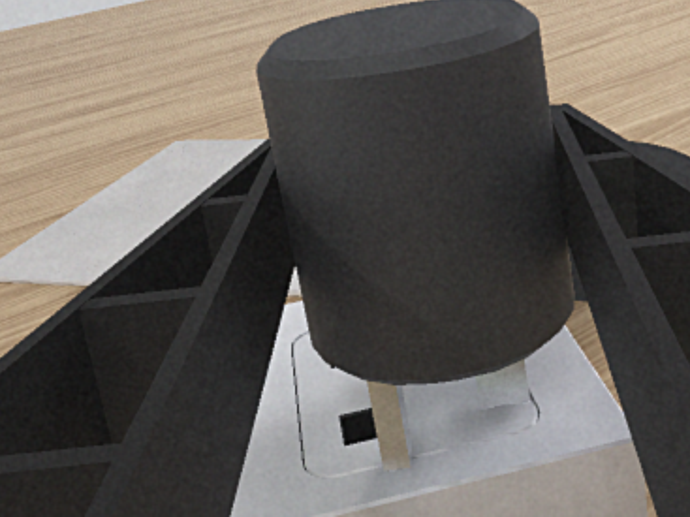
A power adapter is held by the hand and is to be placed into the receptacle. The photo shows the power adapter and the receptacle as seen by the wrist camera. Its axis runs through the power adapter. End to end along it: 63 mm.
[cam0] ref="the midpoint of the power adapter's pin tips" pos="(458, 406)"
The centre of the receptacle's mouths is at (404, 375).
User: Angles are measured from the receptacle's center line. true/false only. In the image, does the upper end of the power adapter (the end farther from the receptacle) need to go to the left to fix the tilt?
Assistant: false

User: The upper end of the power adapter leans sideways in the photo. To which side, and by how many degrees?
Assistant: Left, 2°

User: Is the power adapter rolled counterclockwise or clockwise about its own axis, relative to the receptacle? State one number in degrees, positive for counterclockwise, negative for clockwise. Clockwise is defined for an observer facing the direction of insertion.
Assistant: -11

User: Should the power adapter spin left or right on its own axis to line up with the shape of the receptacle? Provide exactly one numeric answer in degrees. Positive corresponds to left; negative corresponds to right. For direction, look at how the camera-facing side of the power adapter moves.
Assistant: -11
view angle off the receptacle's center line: 56°

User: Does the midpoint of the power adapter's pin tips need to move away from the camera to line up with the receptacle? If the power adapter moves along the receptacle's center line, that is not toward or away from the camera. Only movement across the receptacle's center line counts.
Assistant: yes

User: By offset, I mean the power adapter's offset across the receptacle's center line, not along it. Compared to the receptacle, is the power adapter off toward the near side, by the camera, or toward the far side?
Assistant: Toward the near side, 12.5 mm.

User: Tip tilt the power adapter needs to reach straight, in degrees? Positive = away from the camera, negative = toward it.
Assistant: +2°

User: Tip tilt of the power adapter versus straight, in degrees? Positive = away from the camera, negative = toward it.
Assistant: -2°
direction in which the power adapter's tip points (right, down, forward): [0.15, 0.96, 0.22]
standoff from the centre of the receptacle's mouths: 1.0 mm
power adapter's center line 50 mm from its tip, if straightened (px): (420, 114)
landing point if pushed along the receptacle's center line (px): (459, 412)
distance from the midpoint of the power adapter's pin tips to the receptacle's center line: 15.0 mm
